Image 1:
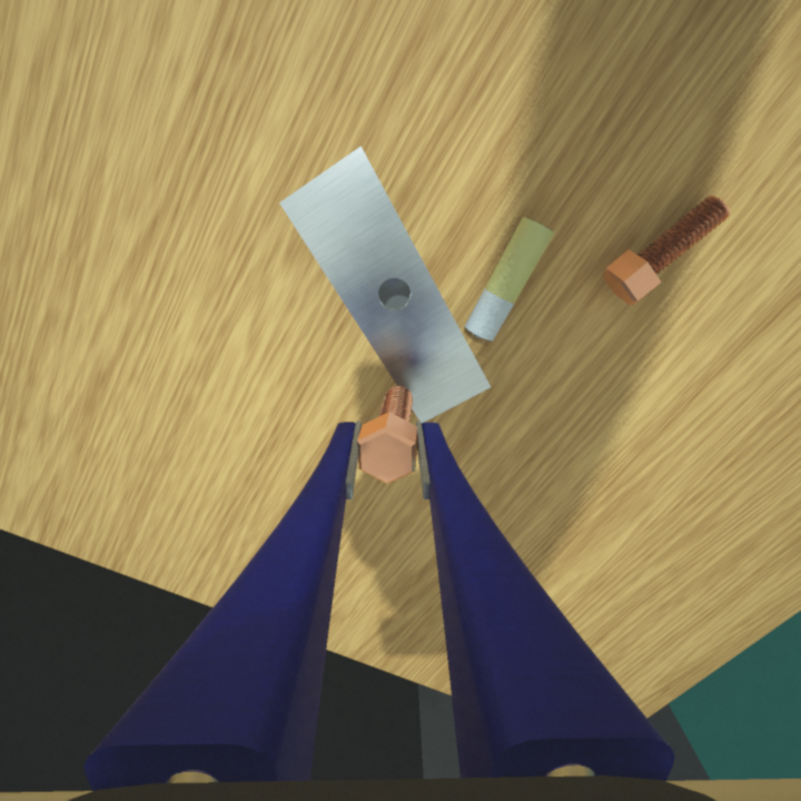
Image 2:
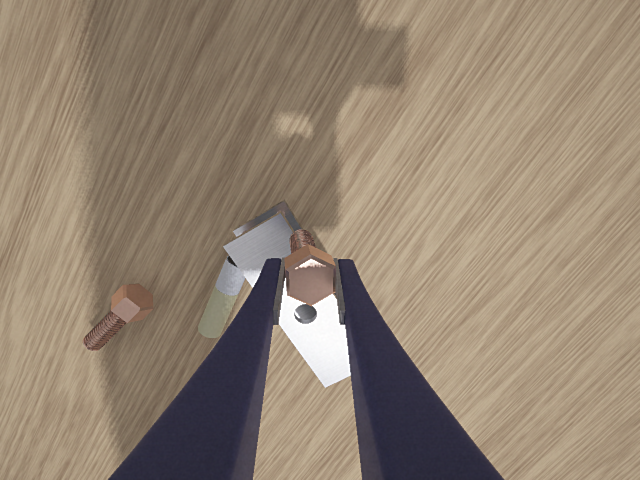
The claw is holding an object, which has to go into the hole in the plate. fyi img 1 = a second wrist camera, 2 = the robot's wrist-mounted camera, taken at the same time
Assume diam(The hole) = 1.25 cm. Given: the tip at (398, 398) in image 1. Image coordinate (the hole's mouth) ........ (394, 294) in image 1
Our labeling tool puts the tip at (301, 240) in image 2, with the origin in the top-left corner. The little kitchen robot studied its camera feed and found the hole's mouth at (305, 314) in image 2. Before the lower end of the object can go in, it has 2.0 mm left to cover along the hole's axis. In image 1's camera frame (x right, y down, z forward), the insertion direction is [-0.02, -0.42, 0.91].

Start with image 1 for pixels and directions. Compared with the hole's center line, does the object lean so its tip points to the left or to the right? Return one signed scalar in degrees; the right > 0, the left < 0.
6
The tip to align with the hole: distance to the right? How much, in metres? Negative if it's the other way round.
0.000
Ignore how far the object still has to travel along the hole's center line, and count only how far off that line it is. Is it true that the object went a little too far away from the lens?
Yes
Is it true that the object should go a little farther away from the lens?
No
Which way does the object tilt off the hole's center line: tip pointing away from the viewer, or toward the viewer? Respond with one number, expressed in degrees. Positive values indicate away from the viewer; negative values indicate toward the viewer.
0
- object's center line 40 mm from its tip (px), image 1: (388, 448)
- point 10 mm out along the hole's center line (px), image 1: (394, 300)
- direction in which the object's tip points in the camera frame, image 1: [0.09, -0.42, 0.90]
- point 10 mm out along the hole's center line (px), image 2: (305, 324)
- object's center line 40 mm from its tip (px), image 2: (309, 275)
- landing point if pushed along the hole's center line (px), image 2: (301, 238)
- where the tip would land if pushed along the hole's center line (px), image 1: (398, 396)
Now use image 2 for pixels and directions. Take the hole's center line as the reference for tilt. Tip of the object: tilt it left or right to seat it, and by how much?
Right by 6°
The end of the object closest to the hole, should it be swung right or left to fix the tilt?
It should be swung right.
